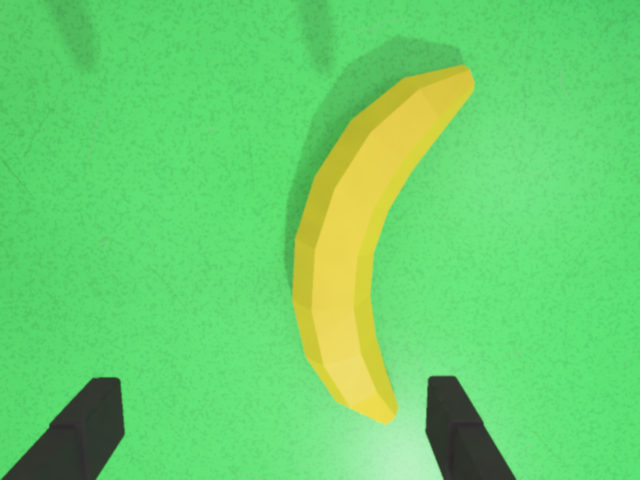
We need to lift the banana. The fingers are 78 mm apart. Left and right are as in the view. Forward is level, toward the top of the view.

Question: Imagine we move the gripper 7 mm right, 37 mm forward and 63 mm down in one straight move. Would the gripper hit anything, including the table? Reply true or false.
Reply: false
